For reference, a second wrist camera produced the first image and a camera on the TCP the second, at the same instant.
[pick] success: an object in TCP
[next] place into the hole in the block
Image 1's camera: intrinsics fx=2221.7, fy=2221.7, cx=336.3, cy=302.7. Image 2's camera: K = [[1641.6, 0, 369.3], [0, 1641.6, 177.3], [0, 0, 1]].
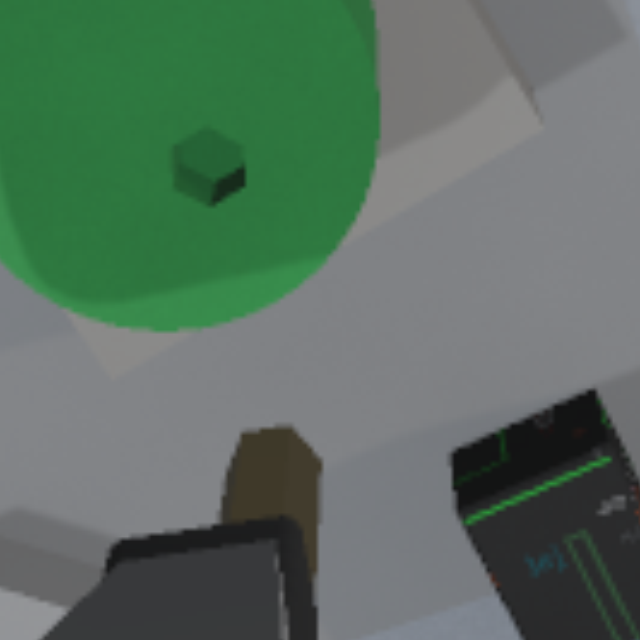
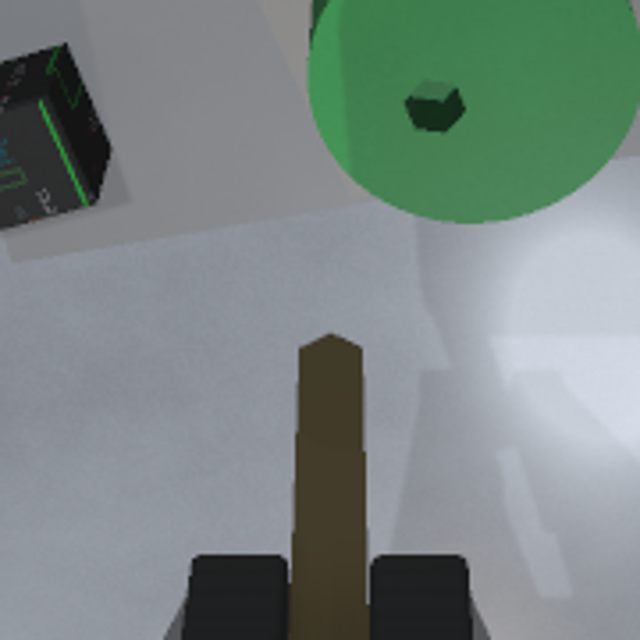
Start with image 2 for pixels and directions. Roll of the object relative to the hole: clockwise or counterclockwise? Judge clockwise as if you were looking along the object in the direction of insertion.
Clockwise
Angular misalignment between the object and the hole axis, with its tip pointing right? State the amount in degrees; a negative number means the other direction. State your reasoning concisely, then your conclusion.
Tip at (331, 360)
30 mm back along its center line: (329, 574)
If it were straight, that would be at (325, 574)
The difference has a component of 4.5 px right
At about 12.19 px/mm, that's 4.5 / 12.19 = 0.4 mm
Its tail end leans asin(0.4 / 30) = 1° that way, so its tip points left
So: -1
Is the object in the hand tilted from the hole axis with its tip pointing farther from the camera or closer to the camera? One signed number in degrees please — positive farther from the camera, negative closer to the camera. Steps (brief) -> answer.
Tip at (331, 360)
30 mm back along its center line: (329, 574)
If it were straight, that would be at (325, 574)
The difference has a component of 0.4 px farther from the camera
At about 9.2 px/mm, that's 0.4 / 9.2 = 0.0 mm
Its tail end leans asin(0.0 / 30) = 0° that way
So: 0
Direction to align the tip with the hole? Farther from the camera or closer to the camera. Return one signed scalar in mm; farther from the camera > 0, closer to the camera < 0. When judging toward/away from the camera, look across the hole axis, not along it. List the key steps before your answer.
Image 2: tip at (331, 360), hole at (435, 106)
Image 1: tip at (273, 465), hole at (208, 167)
Let g be the gap along the axis, d the offset away from image 2's camera, and s the offset to the right in image 2
s ≈ -12.0 mm
In image 2 it looks 23.8 mm out along the axis: 0.45 g + 0.89 d + 0.06 s = 23.8
In image 1 it looks 20.1 mm out along the axis: 0.27 g - 0.41 d - 0.87 s = 20.1
Solving: g = 43.9 mm, d = 5.4 mm
So: -5.4
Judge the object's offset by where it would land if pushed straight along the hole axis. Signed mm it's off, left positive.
12.0 mm
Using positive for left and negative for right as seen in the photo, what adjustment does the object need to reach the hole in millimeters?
-12.0 mm
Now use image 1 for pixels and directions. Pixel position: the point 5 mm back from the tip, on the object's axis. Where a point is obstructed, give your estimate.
(271, 491)
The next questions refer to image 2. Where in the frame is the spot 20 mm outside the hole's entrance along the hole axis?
(442, 189)
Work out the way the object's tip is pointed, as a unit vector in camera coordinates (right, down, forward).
[-0.02, -0.49, 0.87]
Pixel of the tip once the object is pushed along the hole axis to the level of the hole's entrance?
(336, 148)
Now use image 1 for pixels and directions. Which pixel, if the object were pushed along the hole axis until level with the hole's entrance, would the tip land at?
(291, 279)
